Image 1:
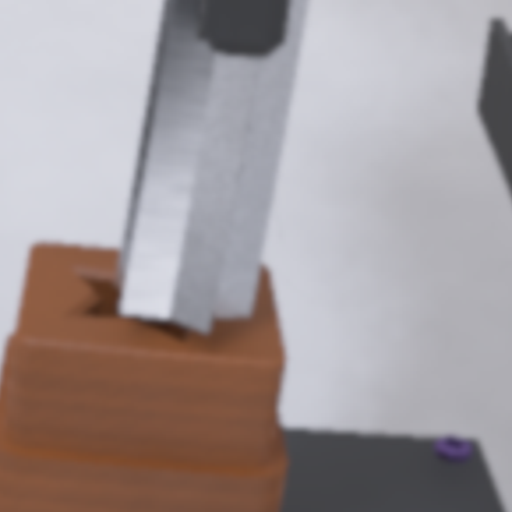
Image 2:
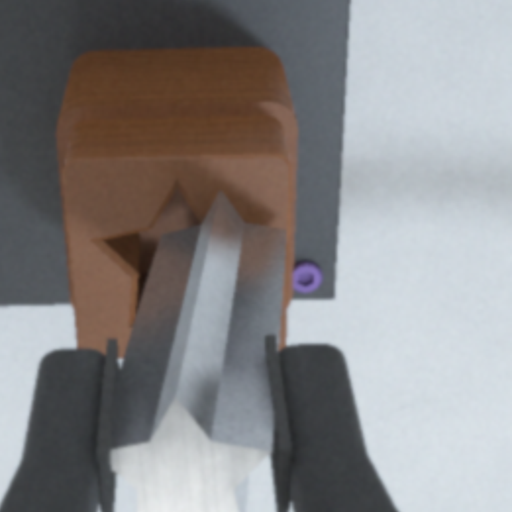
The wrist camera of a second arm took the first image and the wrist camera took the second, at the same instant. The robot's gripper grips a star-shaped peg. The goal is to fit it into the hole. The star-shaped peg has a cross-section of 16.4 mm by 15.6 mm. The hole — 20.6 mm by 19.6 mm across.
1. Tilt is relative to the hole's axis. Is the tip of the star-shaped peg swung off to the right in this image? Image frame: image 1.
No.
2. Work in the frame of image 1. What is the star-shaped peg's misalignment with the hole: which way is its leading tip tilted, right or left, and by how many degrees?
Left, 3.2 degrees
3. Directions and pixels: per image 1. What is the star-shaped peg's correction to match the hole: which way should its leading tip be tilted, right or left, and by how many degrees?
Right, 3.2 degrees
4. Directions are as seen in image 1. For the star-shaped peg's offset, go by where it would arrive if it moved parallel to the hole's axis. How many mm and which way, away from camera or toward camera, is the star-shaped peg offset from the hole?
5.9 mm toward the camera.
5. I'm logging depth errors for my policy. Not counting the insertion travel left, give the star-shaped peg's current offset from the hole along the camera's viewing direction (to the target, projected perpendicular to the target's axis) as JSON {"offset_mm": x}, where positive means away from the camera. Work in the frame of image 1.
{"offset_mm": -5.9}
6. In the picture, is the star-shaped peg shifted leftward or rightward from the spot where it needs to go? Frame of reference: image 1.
It's shifted rightward.
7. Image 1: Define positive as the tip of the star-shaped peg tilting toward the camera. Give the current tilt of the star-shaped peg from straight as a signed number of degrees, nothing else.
6.5
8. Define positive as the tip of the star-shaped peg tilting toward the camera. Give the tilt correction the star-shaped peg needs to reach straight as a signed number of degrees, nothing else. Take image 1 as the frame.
-6.5
